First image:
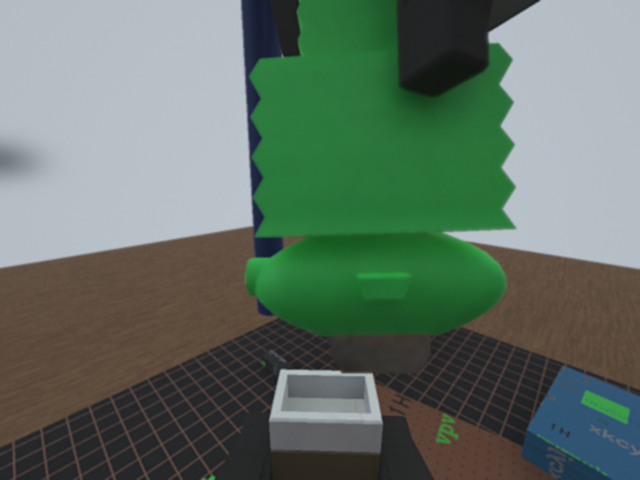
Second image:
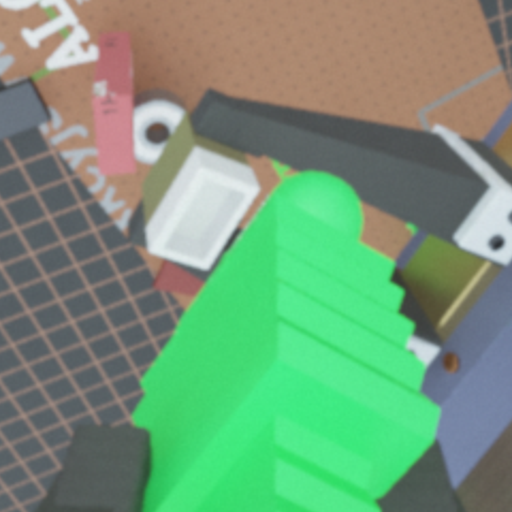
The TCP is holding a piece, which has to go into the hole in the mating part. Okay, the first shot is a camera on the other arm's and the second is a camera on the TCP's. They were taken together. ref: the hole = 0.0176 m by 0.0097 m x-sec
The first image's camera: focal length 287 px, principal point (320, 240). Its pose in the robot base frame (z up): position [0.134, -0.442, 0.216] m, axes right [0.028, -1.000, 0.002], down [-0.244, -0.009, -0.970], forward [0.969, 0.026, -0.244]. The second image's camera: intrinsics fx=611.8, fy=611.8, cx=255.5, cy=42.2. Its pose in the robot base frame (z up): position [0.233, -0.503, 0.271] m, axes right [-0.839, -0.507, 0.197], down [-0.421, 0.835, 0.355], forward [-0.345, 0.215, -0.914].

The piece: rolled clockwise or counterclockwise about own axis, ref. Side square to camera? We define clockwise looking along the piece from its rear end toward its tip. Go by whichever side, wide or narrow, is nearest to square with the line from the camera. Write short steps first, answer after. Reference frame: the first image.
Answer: Across its tip, its midline runs from (341, 364) to (414, 364)
Square to the camera, that would run from (341, 362) to (414, 366)
So it's rolled about 7° counterclockwise
Final answer: counterclockwise
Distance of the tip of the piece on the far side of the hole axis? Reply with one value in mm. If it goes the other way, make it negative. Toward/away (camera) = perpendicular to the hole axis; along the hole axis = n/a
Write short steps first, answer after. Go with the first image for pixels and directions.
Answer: The first image: tip at (377, 364), hole at (325, 392)
The second image: tip at (264, 231), hole at (204, 221)
Let g be the gap along the axis, d the offset away from the first image's camera, and s the offset to the right in the first image
s ≈ 9.7 mm
In the first image it looks 4.6 mm out along the axis: 0.71 g + 0.7 d - 0.07 s = 4.6
In the second image it looks 4.6 mm out along the axis: 0.63 g - 0.56 d - 0.53 s = 4.6
Solving: g = 11.7 mm, d = -4.3 mm
Final answer: -4.3
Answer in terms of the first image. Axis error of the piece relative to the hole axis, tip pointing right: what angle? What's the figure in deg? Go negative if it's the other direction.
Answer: 4
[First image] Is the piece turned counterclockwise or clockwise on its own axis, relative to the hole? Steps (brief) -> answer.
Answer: Across its tip, its midline runs from (341, 364) to (414, 364)
Matched to the hole, that would run from (341, 365) to (413, 364)
So it's rolled about 2° clockwise
Final answer: clockwise
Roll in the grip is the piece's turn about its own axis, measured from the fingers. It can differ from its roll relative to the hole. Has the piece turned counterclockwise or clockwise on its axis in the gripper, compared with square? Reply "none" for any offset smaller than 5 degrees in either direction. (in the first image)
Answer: clockwise
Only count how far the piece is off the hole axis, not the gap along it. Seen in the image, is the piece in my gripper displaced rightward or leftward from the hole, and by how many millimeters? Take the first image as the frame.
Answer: Rightward, 9.7 mm
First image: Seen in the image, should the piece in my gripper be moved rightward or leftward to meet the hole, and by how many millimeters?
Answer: Leftward, 9.7 mm
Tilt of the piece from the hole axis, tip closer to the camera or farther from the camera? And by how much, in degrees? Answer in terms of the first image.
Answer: closer, 16 degrees
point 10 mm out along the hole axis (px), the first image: (326, 352)
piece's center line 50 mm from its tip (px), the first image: (369, 85)
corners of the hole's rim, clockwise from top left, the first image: (287, 374), (365, 376), (371, 413), (280, 411)
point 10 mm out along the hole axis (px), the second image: (213, 255)
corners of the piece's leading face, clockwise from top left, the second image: (268, 195), (299, 213), (260, 265), (230, 248)
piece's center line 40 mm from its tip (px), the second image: (260, 424)
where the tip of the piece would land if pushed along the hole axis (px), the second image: (249, 193)
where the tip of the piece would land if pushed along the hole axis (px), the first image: (373, 415)
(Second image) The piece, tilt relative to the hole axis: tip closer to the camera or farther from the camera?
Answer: farther
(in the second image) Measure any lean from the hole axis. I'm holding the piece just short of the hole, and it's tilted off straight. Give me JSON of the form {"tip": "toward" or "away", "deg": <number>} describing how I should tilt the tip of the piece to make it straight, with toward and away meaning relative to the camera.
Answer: {"tip": "toward", "deg": 10}
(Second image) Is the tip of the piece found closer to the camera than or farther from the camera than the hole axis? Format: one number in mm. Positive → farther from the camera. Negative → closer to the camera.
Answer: -2.9
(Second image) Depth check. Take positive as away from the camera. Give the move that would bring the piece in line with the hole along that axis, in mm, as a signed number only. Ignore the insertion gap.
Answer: +2.9
